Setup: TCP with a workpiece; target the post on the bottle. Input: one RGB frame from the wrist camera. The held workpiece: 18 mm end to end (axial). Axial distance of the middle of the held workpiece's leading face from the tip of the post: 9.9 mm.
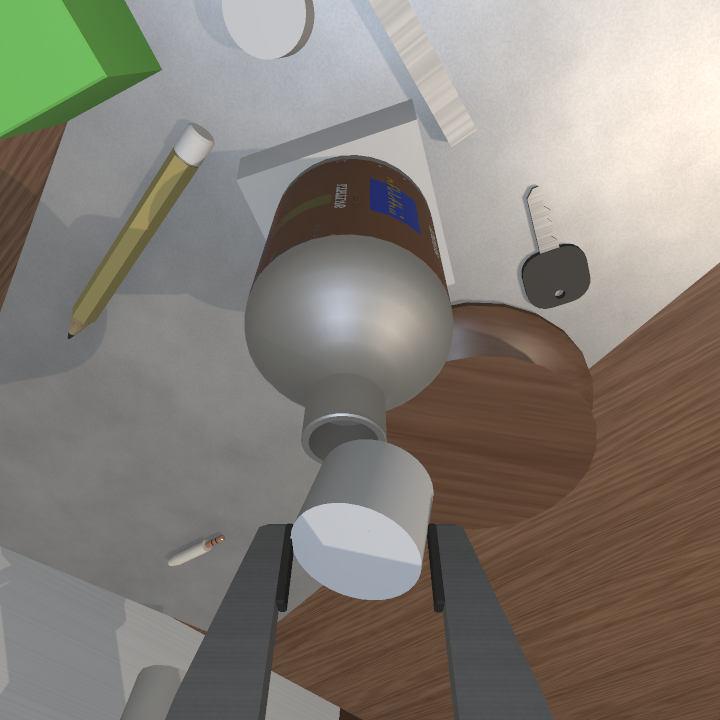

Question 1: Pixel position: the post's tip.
(343, 443)

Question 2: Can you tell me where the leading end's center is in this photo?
(375, 485)

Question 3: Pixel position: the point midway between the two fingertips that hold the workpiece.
(361, 528)

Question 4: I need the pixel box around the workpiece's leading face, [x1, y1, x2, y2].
[321, 438, 433, 527]

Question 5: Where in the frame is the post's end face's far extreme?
(344, 470)

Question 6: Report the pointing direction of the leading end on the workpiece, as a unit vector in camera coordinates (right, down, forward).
[0.24, -0.47, 0.85]

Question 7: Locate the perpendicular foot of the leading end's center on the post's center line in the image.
(342, 481)

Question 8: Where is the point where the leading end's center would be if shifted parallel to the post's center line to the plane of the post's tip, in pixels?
(375, 447)

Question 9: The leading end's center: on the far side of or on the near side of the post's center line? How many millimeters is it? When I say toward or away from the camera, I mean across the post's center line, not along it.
Far side, 1 mm

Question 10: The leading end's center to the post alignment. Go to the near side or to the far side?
Near side

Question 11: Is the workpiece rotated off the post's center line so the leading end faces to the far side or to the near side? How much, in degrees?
Far side, 12°

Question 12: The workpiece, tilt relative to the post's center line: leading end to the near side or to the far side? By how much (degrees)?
Far side, 12°

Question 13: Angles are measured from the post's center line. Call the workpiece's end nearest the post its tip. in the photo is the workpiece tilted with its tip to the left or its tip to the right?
right

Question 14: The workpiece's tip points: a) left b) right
b
